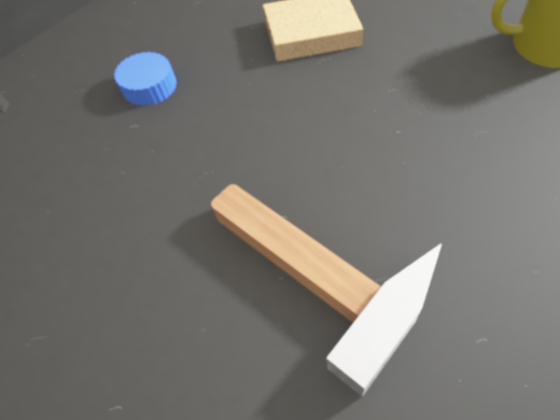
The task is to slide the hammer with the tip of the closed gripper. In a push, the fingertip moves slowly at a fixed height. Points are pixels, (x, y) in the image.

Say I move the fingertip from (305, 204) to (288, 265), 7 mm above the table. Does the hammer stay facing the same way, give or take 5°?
No.
